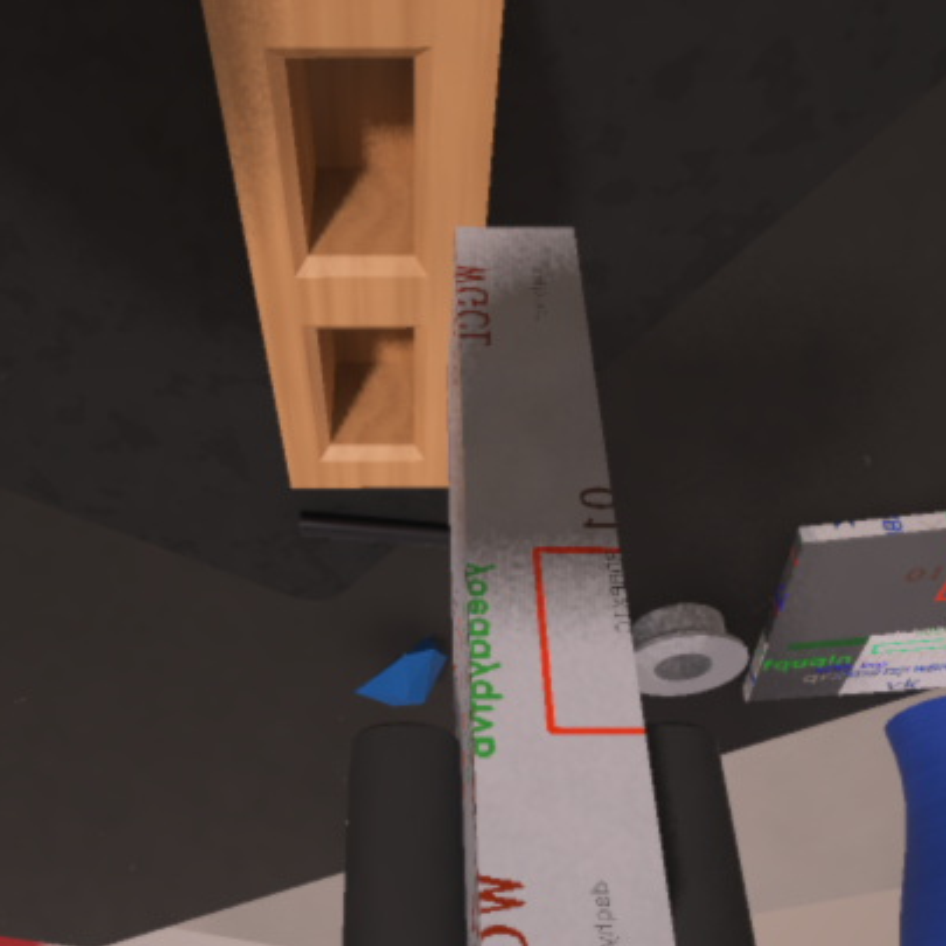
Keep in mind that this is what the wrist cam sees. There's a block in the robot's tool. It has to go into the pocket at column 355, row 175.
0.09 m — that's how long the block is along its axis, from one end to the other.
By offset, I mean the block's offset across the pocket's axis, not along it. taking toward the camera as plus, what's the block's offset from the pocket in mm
-11.3 mm
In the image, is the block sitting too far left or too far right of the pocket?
Right
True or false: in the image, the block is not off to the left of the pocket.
True
